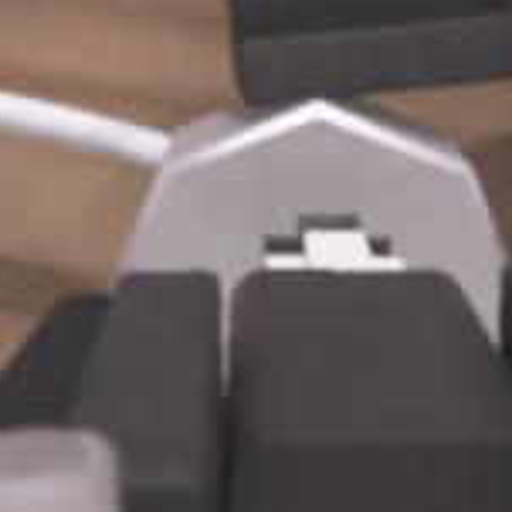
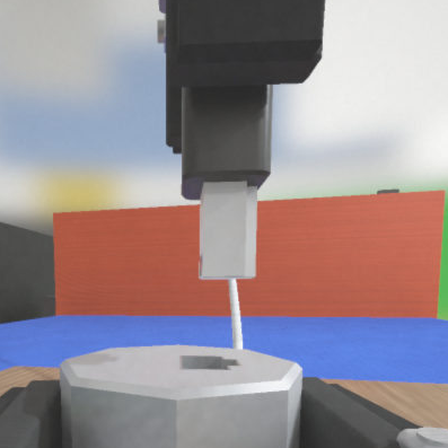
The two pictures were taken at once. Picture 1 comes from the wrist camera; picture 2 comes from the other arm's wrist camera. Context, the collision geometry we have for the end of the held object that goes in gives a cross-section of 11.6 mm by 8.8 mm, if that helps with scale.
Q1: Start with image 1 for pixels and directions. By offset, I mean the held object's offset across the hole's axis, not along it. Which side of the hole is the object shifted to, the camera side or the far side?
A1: The camera side, 2.8 mm.
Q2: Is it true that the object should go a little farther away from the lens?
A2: Yes
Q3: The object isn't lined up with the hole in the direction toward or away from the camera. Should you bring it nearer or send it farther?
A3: Farther
